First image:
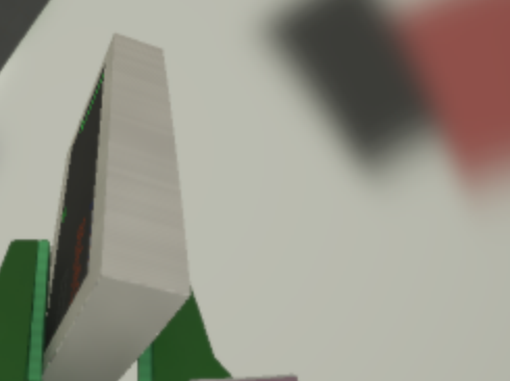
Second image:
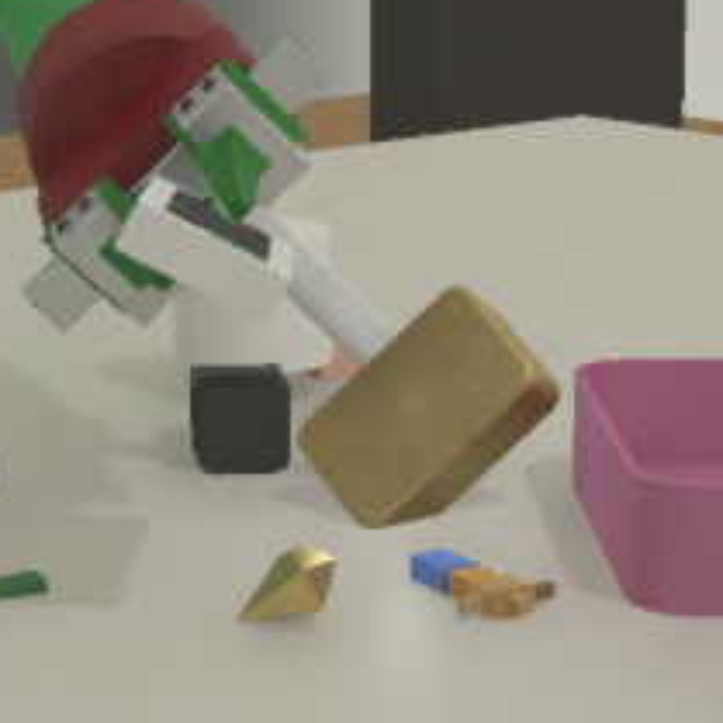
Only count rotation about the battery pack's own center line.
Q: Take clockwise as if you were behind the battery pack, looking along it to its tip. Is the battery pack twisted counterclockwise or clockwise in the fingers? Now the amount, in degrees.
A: 18 deg clockwise

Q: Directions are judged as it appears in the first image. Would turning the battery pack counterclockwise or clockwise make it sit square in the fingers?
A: counterclockwise

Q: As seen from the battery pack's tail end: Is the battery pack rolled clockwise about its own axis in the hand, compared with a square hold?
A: yes

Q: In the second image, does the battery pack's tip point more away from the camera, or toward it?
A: toward

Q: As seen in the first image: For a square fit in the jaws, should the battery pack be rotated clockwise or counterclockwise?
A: counterclockwise
